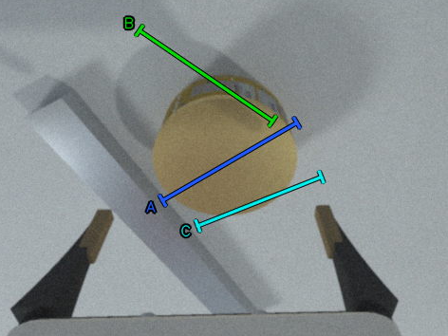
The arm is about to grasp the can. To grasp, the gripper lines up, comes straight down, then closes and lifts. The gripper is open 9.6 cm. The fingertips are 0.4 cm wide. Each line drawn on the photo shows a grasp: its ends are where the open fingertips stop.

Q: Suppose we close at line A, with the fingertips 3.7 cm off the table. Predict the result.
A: The fingers miss it, and close on air.
